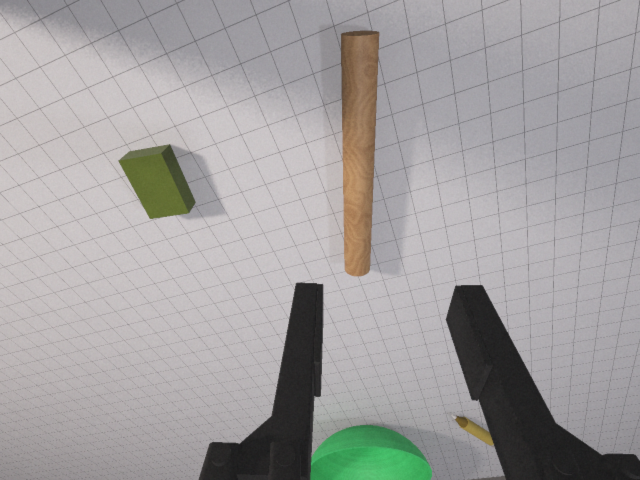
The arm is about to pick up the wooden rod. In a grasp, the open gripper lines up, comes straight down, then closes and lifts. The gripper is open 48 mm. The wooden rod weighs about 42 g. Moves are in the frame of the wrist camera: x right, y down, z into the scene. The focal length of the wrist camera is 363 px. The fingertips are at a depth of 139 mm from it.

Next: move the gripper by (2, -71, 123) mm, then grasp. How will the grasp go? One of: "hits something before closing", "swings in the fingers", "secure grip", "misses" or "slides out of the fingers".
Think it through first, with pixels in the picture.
Open fingertips: (325, 173) and (391, 173)
Their height above the table: 12 mm
Way in: clear.
The fingers overlap it by 10 mm from their tips.
Width at the pads: 22 mm
Once gripped, the pads press on it about 5° from head-on.
Weight: about 42 g
Center of mass: (358, 174), 1 mm horizontally from the middle of where it's gripped
The pads can hold that.
Answer: secure grip

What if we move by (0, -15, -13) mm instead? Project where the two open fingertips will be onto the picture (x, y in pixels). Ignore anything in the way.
(323, 263) and (463, 265)

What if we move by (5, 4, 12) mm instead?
(334, 306) and (450, 308)

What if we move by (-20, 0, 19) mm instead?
(277, 293) and (388, 295)

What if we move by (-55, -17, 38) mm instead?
(210, 252) and (308, 253)

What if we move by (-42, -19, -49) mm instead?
(159, 256) and (351, 258)

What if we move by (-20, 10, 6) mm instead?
(274, 322) and (394, 324)

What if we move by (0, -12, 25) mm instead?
(322, 265) and (429, 267)
